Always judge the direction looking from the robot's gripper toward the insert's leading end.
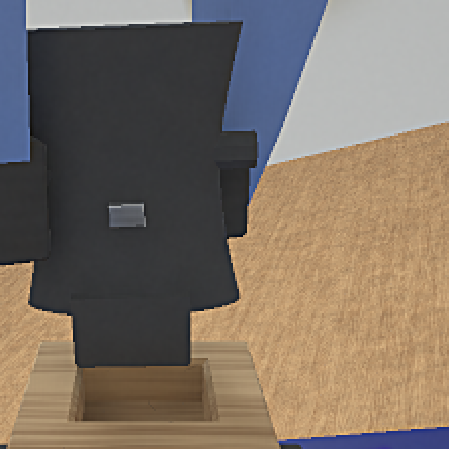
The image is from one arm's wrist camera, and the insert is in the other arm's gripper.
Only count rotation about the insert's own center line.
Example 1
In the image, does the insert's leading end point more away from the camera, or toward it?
Away

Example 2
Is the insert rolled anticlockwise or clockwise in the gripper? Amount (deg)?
Clockwise, 25.3 deg
